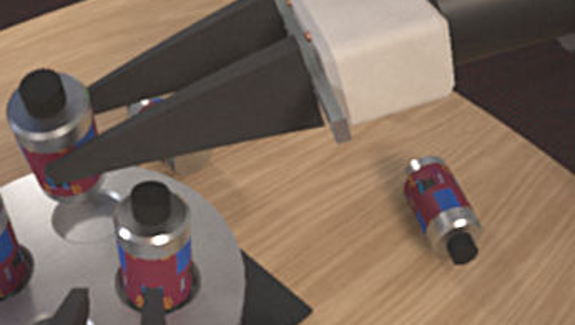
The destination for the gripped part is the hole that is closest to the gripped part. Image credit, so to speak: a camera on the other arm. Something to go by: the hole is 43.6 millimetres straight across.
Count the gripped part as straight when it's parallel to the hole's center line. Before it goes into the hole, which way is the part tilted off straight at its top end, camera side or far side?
Camera side
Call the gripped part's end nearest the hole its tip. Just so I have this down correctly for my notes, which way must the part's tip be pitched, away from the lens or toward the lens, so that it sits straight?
Toward
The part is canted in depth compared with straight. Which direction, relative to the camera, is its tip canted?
Away from the camera
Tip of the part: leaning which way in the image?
Right
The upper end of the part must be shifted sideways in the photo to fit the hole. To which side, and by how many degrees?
Right, 4°
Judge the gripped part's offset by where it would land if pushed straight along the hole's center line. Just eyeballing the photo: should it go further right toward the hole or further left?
It should go further right.
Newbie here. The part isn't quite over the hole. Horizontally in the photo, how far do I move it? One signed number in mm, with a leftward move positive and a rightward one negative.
-4.4 mm
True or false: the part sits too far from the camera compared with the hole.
False
